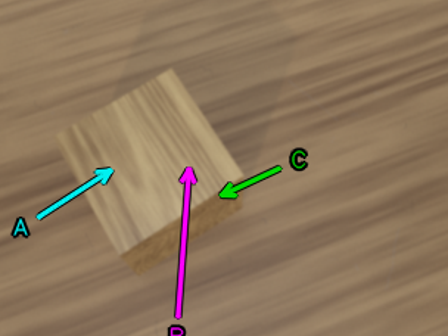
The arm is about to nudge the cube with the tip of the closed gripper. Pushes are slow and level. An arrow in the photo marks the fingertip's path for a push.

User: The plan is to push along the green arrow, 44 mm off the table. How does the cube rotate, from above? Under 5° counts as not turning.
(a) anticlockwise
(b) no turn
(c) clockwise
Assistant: c
